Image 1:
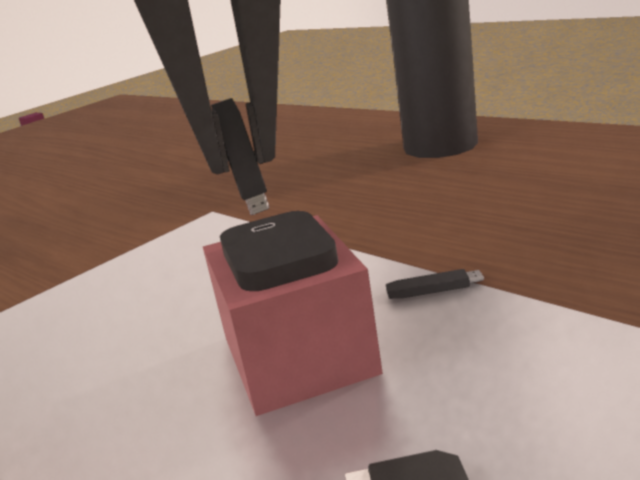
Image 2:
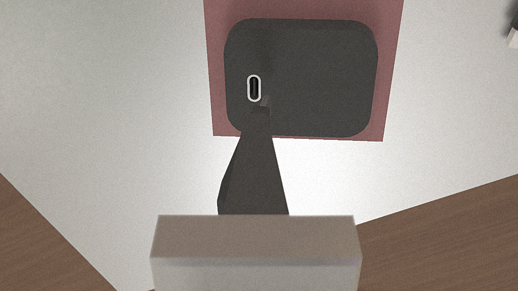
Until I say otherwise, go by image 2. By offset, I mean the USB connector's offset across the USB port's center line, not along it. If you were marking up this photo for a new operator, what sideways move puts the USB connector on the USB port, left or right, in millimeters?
Left, 5 mm
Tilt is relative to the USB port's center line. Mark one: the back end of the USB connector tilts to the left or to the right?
left
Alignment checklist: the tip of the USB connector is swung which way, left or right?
right
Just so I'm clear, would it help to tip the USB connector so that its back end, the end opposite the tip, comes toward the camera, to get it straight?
Yes
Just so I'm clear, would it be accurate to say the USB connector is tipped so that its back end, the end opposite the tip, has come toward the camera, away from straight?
No
